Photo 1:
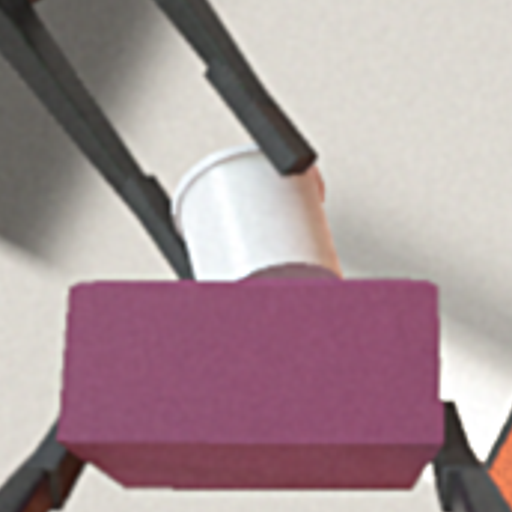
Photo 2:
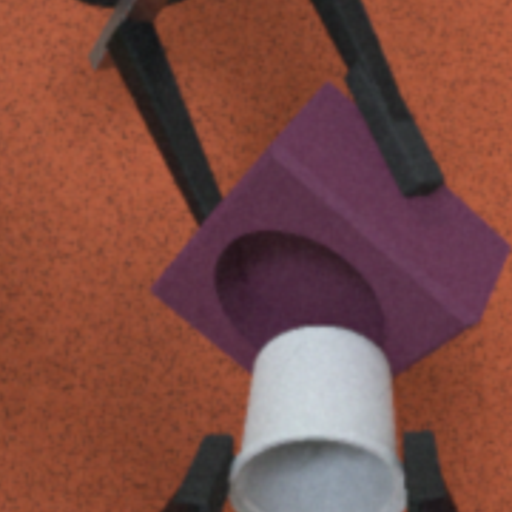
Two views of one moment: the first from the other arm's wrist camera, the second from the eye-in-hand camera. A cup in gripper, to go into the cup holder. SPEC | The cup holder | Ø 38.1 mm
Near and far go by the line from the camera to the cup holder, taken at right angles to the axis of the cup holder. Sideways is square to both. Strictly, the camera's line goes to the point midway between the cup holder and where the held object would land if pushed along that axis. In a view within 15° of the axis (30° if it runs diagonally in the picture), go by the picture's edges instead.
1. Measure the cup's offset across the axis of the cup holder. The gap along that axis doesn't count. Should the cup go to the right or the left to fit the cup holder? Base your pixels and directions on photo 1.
It should go to the left.

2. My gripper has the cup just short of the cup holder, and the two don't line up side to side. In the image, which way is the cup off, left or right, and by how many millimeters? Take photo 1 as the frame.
Right, 3.5 mm

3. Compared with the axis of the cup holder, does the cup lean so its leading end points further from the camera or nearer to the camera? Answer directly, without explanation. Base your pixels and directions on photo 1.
nearer

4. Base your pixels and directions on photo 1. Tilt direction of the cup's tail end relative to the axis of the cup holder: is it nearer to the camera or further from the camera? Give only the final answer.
further

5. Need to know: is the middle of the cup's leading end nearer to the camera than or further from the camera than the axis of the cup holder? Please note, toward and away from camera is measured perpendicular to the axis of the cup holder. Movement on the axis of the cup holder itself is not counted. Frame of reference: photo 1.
further

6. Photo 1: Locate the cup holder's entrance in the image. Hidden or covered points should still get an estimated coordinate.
(258, 326)

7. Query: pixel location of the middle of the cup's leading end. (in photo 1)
(277, 308)

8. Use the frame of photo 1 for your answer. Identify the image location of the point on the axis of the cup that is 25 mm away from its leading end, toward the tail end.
(252, 214)

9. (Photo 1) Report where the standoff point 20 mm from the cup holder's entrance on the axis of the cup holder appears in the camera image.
(261, 223)

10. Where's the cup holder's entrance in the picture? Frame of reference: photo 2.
(297, 307)

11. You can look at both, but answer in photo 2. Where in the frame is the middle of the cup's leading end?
(322, 377)

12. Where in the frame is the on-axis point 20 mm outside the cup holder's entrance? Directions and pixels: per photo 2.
(253, 374)

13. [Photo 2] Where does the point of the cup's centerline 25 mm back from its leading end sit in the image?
(318, 474)

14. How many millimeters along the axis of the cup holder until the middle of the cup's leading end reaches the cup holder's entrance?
7.7 mm

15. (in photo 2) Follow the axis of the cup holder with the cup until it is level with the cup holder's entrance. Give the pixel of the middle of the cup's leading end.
(336, 351)

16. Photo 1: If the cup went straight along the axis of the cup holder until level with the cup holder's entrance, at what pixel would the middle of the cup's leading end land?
(277, 346)
